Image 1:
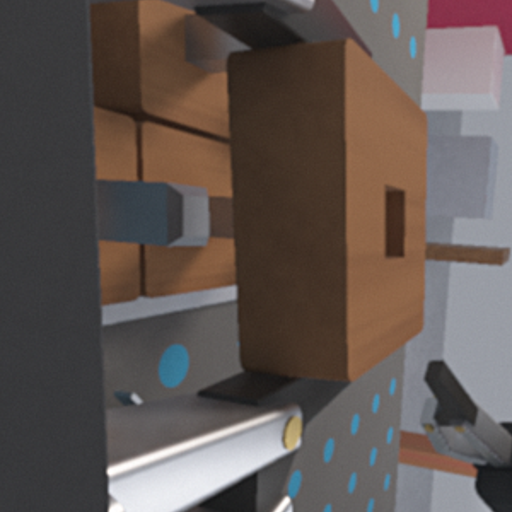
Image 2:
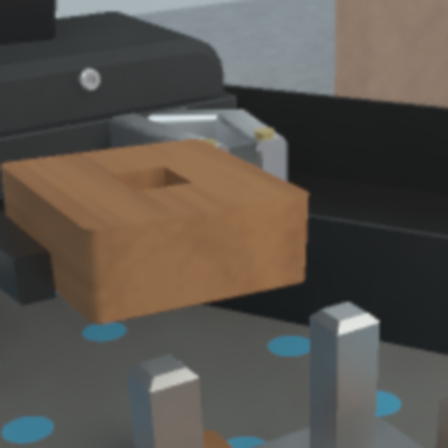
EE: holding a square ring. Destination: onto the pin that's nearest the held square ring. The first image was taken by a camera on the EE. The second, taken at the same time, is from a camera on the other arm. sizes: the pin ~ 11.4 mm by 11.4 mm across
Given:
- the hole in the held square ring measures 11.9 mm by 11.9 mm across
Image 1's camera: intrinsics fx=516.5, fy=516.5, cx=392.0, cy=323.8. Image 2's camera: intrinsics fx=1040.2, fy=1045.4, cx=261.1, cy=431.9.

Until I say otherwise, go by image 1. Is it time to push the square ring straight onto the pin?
Not yet. Swing the square ring's back end 3 degrees down in the image, pivoting on its leading end. Then push it straight on.
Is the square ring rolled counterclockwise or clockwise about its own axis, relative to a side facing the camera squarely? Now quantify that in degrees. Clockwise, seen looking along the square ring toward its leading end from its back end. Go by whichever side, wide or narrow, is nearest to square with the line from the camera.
Clockwise, 1 degree
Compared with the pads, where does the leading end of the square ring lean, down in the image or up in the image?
Down
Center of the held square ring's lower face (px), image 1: (304, 223)
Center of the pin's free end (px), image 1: (196, 216)
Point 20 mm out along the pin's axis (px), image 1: (290, 222)
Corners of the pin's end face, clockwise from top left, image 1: (183, 195), (208, 197), (208, 236), (183, 236)
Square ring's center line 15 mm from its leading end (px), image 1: (383, 223)
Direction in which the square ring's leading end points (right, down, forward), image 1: [-0.96, -0.05, 0.29]
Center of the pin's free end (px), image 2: (161, 365)
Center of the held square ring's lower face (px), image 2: (153, 264)
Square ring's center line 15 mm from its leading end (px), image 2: (150, 189)
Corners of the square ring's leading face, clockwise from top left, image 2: (6, 247), (199, 215), (308, 281), (93, 327)
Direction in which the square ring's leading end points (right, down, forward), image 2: [-0.02, 0.87, 0.50]
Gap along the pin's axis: 22.8 mm
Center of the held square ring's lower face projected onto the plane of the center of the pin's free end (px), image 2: (161, 365)
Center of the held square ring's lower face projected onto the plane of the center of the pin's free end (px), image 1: (196, 216)
